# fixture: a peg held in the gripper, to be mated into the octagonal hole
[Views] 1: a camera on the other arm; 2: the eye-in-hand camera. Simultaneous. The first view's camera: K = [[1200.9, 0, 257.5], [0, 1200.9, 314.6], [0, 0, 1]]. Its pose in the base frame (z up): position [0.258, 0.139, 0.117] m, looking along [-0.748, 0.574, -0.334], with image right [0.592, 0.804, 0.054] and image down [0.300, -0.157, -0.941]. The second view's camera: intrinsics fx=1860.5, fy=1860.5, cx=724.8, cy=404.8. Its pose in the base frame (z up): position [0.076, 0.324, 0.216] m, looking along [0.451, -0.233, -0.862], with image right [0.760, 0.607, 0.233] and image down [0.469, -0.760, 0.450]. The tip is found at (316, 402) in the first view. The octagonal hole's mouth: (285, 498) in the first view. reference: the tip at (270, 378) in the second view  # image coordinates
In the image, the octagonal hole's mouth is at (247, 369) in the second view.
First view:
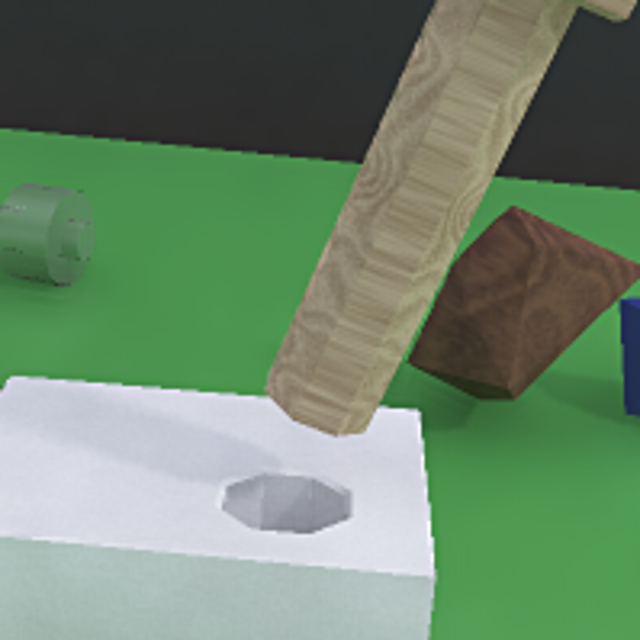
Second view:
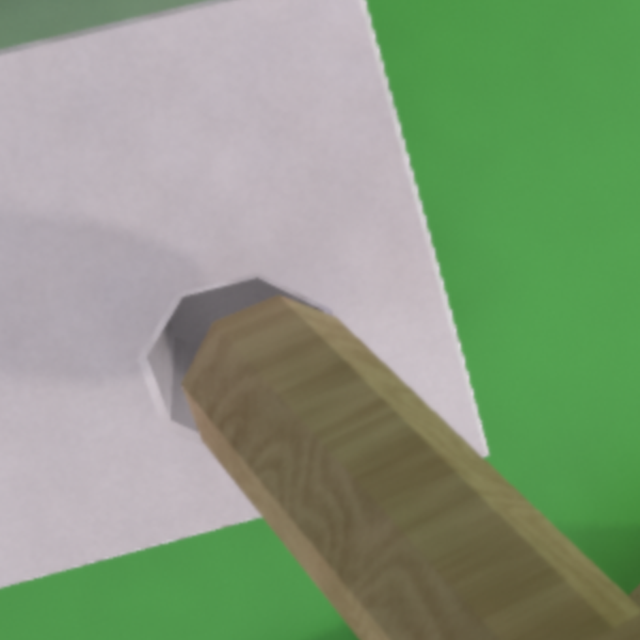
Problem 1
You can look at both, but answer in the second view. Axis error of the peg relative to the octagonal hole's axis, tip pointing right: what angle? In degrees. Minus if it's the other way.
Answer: -19

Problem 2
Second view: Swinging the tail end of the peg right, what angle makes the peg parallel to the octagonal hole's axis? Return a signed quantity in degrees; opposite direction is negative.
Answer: -19

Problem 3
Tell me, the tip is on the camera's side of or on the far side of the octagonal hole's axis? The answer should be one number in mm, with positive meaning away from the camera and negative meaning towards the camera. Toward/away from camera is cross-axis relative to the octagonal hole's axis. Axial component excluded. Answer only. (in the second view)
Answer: -6

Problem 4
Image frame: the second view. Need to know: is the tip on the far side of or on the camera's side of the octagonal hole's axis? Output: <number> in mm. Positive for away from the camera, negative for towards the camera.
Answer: -6

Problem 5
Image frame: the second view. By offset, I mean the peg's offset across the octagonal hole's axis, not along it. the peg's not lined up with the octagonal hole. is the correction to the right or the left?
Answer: to the left

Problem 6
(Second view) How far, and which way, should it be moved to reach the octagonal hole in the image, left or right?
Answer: 2 mm left

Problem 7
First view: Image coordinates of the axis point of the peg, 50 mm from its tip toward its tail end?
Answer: (451, 117)

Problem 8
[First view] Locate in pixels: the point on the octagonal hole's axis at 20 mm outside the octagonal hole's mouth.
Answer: (293, 382)

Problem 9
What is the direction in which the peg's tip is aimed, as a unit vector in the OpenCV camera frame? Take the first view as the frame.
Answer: [-0.36, 0.84, 0.40]

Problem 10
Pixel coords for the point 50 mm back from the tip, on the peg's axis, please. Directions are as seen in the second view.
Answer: (488, 618)

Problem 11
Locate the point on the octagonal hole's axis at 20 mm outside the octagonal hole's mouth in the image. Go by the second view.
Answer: (249, 455)

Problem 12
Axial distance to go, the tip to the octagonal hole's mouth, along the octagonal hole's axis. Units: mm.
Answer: 15 mm

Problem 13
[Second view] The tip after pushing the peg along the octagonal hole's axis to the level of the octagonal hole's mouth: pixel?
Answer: (267, 319)

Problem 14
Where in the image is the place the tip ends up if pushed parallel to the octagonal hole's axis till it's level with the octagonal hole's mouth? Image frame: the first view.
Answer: (309, 485)

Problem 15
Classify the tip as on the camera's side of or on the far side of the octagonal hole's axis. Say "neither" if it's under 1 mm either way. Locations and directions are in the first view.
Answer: far side
